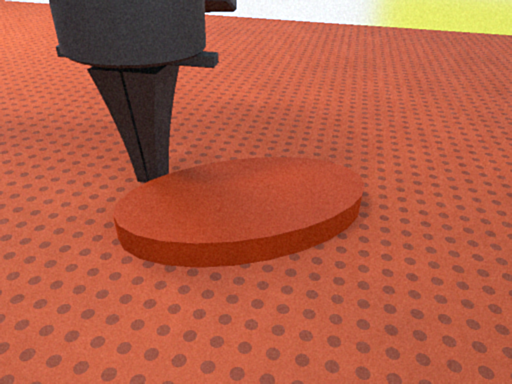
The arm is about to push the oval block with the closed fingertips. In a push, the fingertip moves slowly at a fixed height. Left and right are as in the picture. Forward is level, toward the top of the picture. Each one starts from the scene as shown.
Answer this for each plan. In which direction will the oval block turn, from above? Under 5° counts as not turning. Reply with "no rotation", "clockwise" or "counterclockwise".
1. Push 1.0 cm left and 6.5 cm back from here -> counterclockwise
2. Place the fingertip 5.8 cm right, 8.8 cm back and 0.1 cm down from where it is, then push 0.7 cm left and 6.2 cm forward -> clockwise
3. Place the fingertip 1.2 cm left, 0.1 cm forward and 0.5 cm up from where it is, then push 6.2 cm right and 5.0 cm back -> counterclockwise
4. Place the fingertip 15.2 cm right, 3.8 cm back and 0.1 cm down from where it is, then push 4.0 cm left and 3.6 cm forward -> counterclockwise
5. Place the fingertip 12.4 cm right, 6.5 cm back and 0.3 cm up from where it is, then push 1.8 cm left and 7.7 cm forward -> counterclockwise
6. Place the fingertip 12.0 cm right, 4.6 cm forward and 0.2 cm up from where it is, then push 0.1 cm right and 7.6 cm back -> clockwise
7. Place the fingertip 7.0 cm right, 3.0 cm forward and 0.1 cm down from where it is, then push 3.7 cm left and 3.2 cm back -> counterclockwise
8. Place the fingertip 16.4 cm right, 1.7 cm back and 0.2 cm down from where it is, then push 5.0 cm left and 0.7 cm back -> no rotation
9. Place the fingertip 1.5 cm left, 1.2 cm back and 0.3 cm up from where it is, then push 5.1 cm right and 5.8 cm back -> counterclockwise
